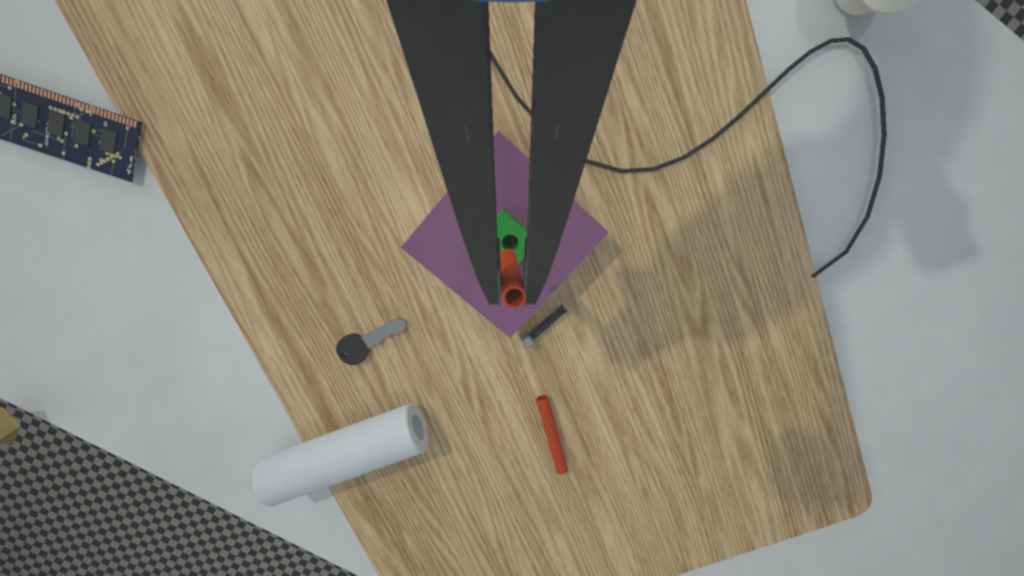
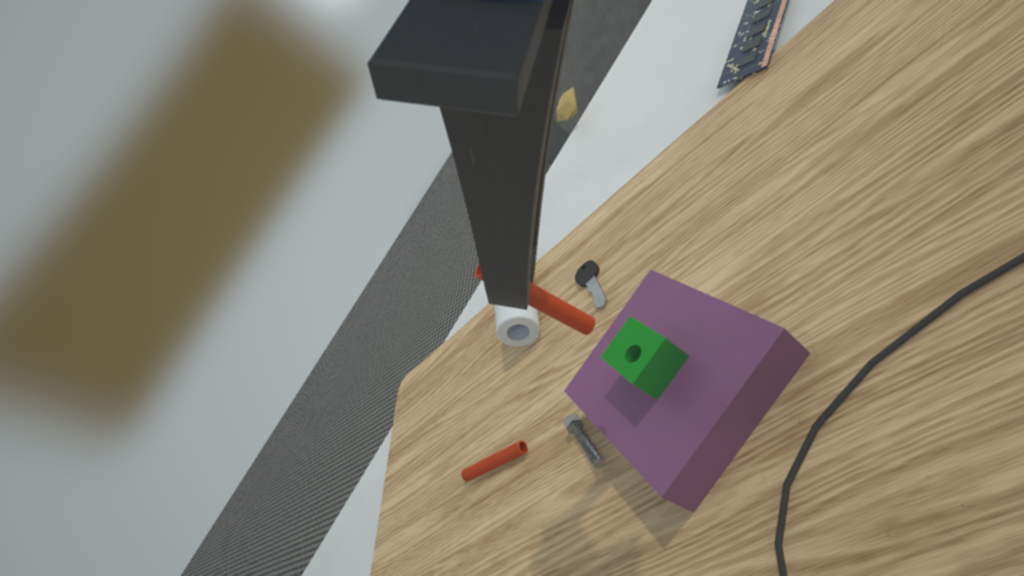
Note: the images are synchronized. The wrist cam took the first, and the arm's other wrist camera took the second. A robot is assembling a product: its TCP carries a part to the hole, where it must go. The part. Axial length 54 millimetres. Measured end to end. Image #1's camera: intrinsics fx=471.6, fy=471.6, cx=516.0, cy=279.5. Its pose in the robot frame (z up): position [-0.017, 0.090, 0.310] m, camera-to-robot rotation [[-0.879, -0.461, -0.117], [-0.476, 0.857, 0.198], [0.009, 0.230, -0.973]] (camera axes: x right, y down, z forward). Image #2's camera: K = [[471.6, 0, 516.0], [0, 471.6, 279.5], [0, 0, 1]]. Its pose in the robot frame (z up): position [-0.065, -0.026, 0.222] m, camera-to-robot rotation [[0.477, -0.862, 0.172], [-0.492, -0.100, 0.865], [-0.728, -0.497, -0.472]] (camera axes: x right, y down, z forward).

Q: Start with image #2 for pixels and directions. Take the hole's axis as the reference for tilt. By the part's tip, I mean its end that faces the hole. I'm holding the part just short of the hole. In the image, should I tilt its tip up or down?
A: Down
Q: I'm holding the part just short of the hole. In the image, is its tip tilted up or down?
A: Up
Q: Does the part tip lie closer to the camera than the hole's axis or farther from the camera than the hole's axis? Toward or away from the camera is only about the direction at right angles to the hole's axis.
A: farther
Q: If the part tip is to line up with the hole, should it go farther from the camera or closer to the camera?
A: closer
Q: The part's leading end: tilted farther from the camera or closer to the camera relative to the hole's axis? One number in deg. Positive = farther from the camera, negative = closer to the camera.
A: -1
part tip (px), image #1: (507, 257)
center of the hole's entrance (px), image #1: (510, 242)
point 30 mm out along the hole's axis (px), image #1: (509, 253)
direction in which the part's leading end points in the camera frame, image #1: [-0.06, -0.30, 0.95]
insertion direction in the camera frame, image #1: [-0.01, -0.23, 0.97]
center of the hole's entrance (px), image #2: (632, 353)
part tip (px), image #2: (588, 325)
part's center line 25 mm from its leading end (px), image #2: (542, 300)
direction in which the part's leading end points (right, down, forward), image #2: [0.78, 0.43, 0.45]
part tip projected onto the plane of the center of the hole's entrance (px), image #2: (627, 352)
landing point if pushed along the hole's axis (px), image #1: (508, 248)
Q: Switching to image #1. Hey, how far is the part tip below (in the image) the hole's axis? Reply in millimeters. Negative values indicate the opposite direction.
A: 2.7
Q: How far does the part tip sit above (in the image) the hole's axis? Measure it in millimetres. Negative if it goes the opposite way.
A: -2.7
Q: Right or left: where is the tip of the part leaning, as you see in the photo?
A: left
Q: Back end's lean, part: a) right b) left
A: a
